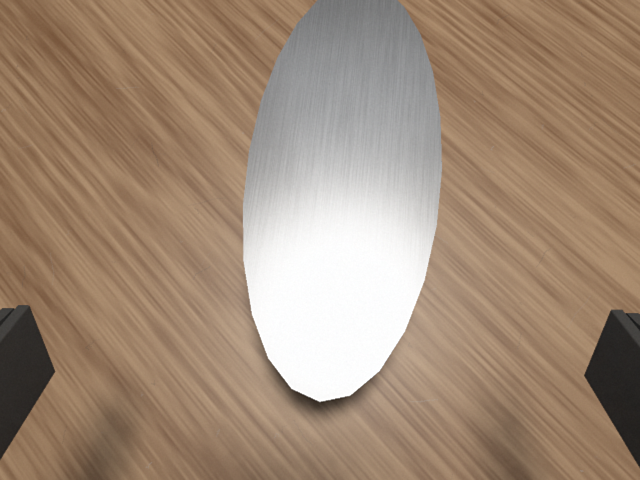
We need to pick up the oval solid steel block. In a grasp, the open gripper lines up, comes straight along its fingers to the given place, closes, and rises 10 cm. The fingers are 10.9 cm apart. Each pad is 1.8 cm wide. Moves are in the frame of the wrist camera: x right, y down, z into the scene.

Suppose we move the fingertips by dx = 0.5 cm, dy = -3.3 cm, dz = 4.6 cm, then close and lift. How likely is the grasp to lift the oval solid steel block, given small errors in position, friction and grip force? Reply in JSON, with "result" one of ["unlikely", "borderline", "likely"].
{"result": "unlikely"}
